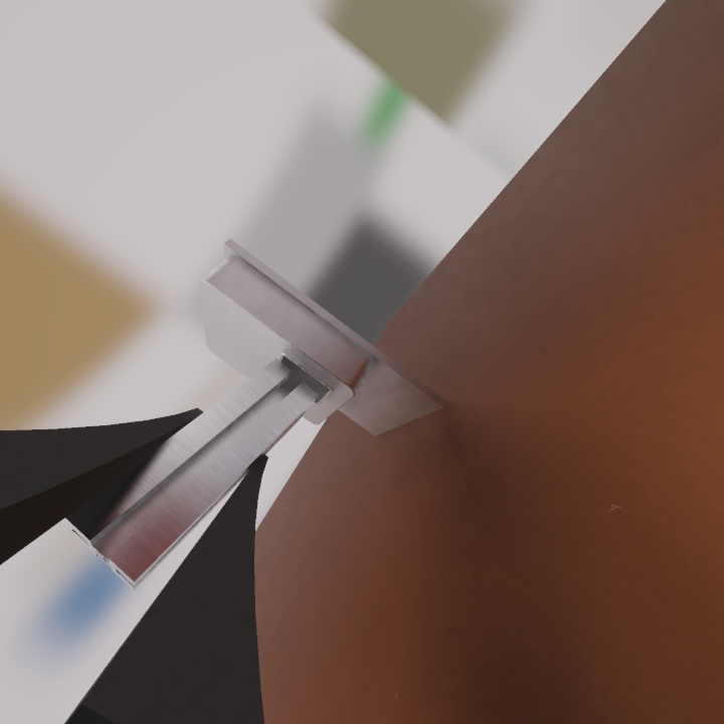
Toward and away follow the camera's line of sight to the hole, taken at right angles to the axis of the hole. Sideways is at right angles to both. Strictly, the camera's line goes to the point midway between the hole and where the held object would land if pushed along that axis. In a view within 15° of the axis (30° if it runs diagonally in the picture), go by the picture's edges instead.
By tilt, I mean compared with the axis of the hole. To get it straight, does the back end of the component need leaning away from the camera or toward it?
Away from the camera
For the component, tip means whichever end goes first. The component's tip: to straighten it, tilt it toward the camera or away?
Toward, by 17°.
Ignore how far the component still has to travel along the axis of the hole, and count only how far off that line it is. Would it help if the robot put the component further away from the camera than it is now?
No
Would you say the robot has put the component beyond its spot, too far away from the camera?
Yes
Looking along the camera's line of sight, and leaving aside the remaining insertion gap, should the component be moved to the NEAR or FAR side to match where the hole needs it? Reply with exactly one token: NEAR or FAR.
NEAR
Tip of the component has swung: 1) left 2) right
2
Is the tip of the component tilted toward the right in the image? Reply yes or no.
yes
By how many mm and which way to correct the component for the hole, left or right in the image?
2.6 mm right
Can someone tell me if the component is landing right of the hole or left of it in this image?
It's landing left of it.
